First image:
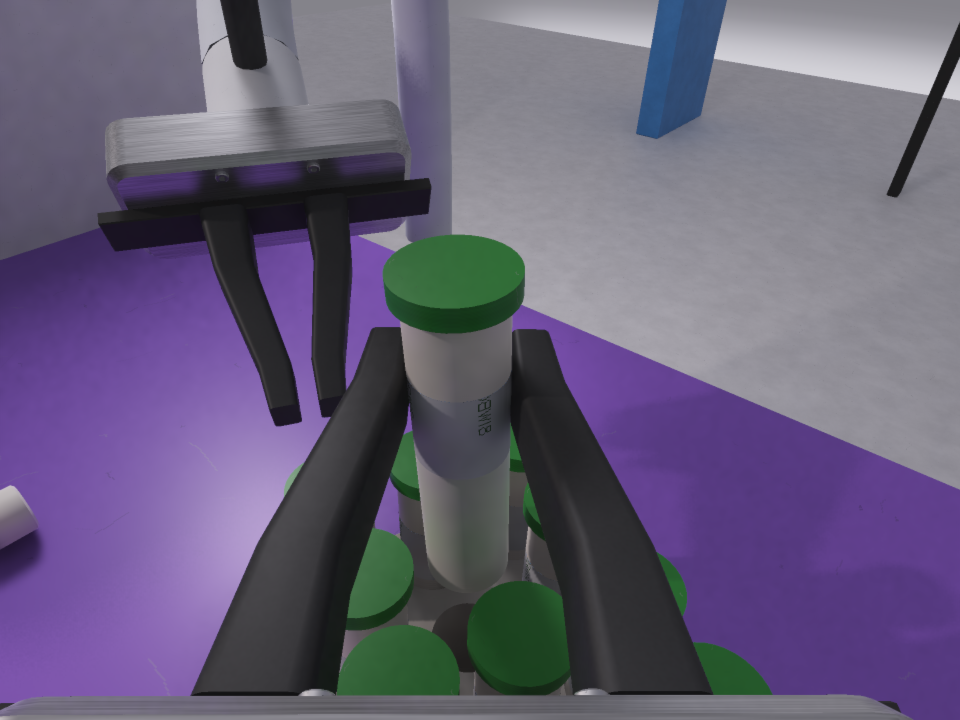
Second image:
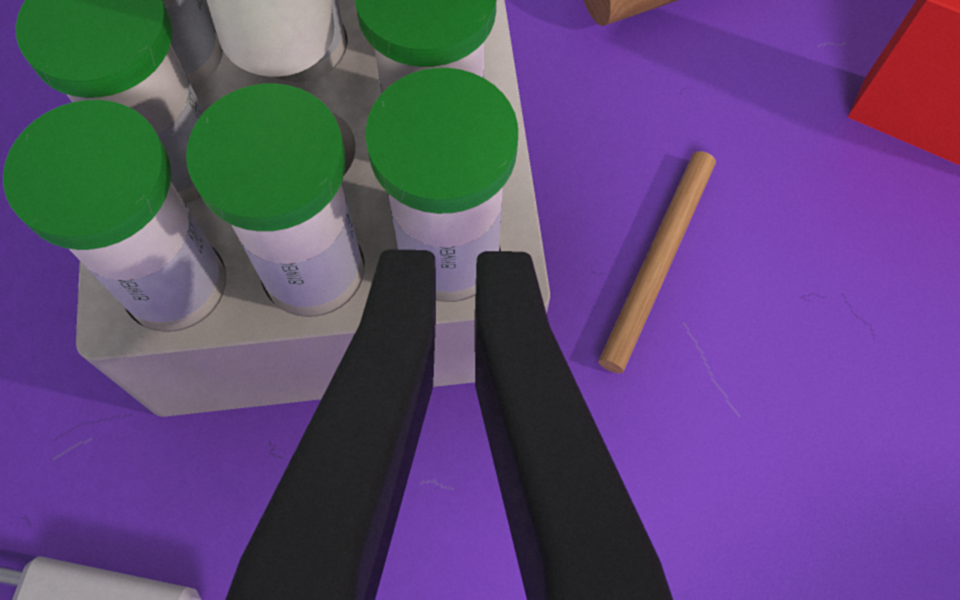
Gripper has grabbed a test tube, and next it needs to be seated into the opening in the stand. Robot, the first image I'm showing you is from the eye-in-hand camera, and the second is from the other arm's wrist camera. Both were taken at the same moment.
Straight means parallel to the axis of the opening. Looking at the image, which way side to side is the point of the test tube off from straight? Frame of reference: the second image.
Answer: Left
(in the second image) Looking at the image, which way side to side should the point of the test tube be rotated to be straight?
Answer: Right
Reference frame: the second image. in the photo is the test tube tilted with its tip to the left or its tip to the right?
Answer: left
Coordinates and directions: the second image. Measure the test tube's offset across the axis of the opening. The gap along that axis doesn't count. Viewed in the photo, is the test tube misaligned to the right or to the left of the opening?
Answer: Right
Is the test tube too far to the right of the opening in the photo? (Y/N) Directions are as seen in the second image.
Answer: Y
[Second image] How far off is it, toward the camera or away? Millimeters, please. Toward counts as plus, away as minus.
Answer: -0.7 mm
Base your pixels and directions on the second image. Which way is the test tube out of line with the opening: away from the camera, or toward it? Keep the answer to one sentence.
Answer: It is out of line away from the camera.
